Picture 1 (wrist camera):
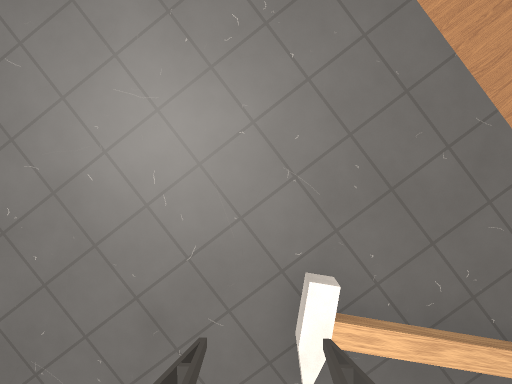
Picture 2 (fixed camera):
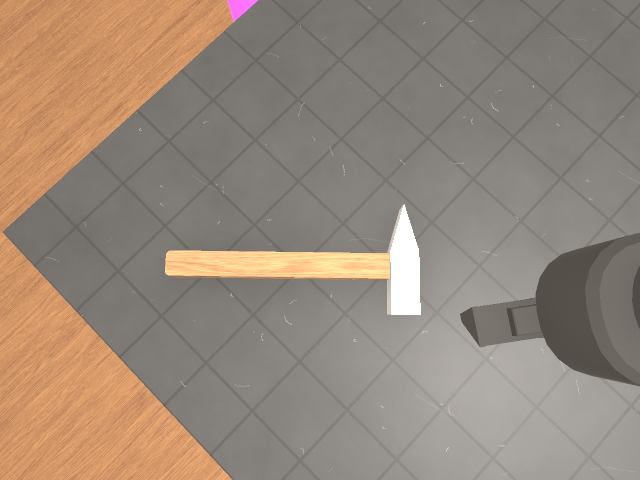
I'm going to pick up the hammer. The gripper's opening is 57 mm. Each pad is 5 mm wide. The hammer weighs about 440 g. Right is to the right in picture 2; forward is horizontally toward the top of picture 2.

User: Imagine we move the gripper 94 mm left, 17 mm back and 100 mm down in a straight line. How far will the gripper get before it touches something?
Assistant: All the way
